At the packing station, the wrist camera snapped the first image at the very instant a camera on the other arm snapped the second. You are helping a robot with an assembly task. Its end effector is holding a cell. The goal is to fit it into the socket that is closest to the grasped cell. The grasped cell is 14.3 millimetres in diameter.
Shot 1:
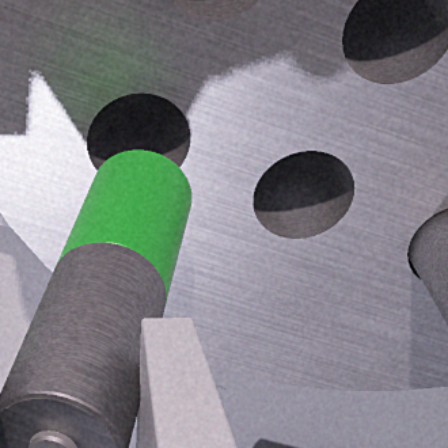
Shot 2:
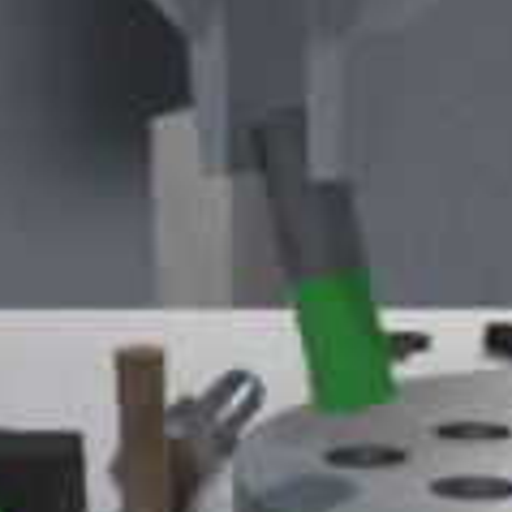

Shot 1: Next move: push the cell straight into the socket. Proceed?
No. Tilt the cell's tail end 14° right, pivoting on its tip. Move the cell 0.7 mm right and 3.2 mm toward the camera. Then slide it straight in.
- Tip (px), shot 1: (142, 193)
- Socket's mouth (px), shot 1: (138, 142)
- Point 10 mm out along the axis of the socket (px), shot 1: (143, 173)
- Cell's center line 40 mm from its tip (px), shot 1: (77, 380)
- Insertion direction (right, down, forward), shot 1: [0.01, -0.58, 0.82]
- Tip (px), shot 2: (357, 406)
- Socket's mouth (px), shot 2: (365, 456)
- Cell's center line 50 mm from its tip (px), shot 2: (292, 115)
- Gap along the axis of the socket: 9.9 mm
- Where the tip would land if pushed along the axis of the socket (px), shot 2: (356, 460)
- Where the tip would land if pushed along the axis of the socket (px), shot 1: (137, 161)
